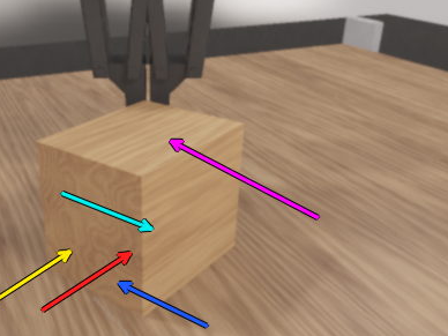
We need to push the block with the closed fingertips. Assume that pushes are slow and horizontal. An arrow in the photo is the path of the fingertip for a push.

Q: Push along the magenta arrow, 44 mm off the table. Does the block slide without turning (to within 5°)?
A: No.
